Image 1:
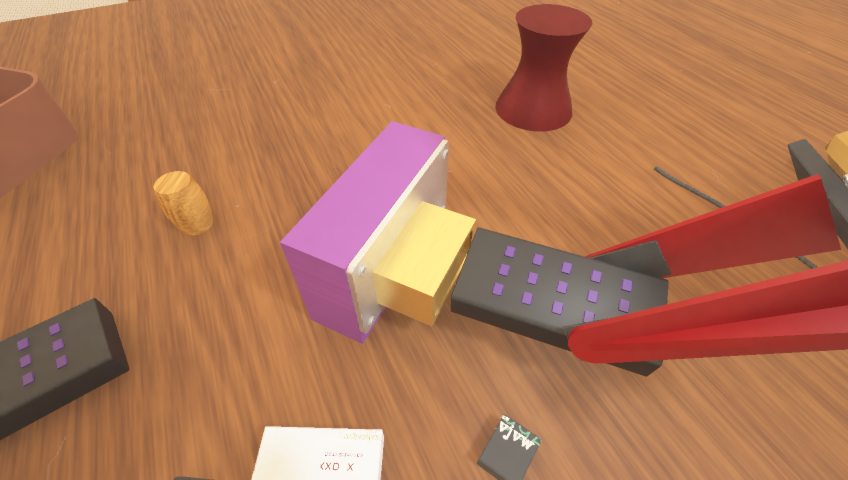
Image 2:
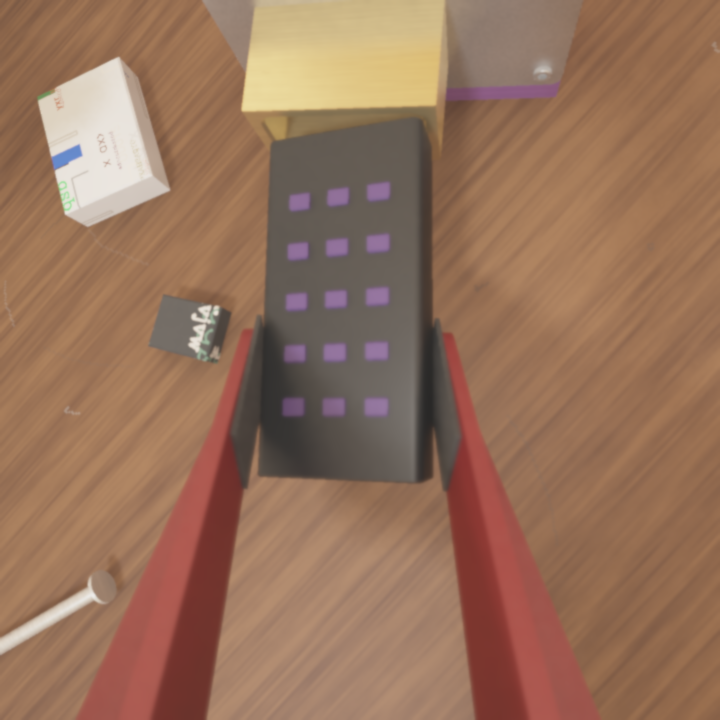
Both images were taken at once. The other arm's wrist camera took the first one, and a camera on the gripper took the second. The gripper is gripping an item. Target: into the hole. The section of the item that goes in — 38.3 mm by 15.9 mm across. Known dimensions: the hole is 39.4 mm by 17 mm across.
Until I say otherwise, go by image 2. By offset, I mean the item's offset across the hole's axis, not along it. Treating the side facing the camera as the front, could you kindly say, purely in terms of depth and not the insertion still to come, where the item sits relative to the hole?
In front of it
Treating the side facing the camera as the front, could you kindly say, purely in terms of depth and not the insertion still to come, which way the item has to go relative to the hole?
Toward the back
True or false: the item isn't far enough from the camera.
True
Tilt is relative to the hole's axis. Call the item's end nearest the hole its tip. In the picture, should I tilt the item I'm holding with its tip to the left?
No
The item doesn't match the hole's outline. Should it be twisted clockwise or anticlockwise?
clockwise
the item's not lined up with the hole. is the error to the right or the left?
to the right
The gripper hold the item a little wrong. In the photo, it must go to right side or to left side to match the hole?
Left side
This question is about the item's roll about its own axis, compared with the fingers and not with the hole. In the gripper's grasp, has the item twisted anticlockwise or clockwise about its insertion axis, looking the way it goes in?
Anticlockwise
